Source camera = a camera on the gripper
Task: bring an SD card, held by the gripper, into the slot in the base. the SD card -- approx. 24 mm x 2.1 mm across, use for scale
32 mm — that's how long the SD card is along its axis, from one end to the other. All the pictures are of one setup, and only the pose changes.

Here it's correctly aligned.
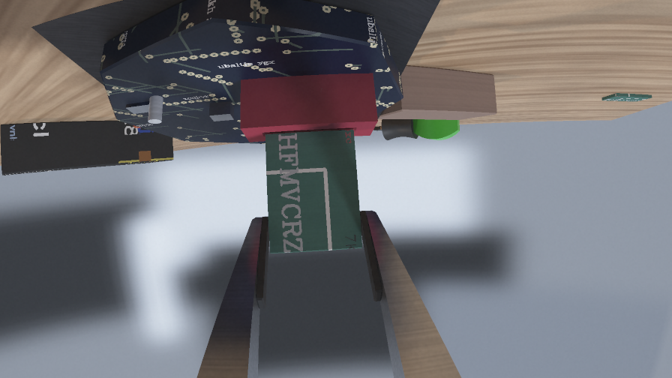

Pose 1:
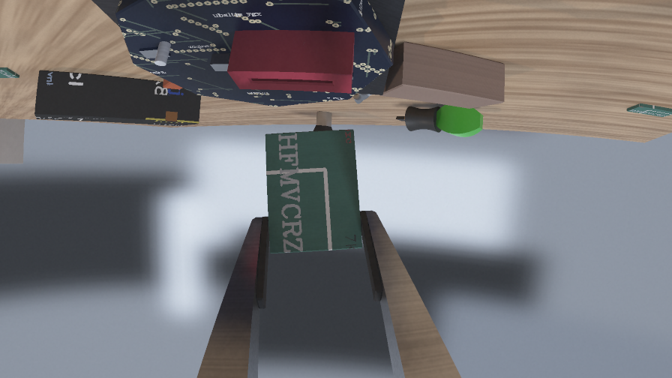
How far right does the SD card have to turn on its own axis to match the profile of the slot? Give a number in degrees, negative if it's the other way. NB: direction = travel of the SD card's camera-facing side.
-5.1
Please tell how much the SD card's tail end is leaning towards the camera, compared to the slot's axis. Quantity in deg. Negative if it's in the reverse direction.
+1.4
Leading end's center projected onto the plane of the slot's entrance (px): x=314, y=78
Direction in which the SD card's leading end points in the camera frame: [-0.07, -0.99, 0.13]

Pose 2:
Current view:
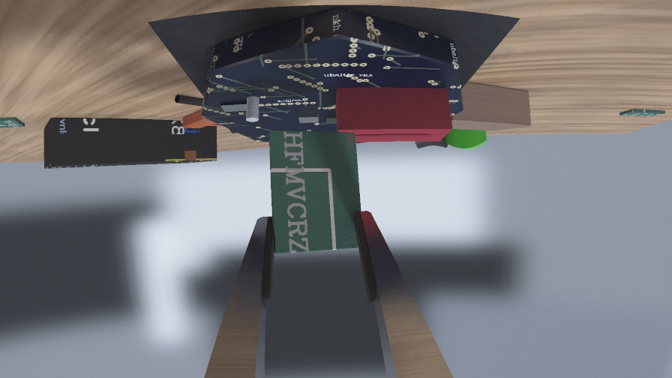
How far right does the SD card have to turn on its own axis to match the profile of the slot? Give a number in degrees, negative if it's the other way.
-18.2
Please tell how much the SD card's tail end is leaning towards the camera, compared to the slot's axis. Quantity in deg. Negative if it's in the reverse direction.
-1.5
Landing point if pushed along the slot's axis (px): x=312, y=121
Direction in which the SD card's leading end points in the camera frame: [-0.07, -0.99, 0.13]

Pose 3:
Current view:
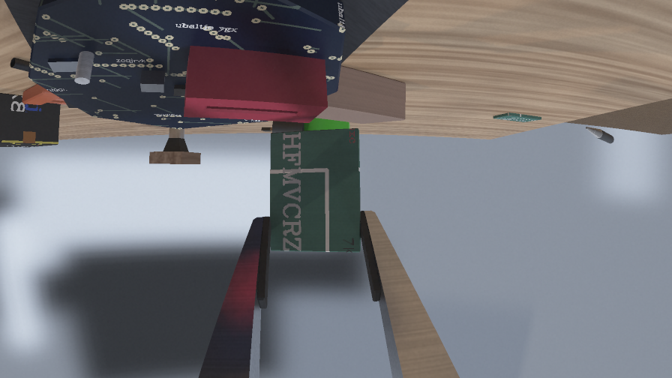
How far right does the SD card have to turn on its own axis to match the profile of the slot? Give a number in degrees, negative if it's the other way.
+35.3
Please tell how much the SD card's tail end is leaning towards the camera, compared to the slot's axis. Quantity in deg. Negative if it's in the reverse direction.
-4.5
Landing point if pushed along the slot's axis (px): x=313, y=115
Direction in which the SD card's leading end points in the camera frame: [-0.01, -1.00, 0.06]

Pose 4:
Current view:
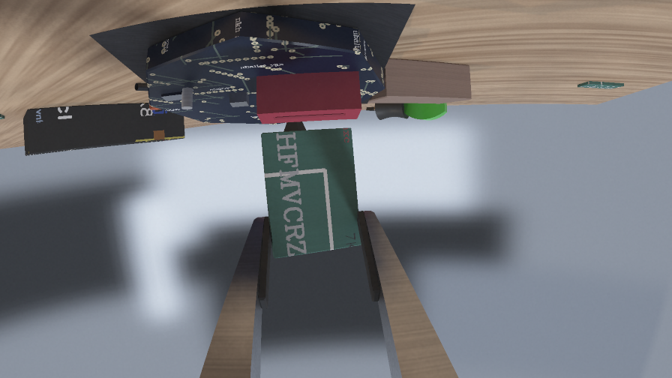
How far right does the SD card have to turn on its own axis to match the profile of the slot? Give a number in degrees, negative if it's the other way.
-15.0
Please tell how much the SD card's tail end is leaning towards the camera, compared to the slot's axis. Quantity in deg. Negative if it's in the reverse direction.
-7.2
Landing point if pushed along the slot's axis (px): x=304, y=84
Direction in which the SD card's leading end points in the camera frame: [-0.09, -0.99, -0.06]
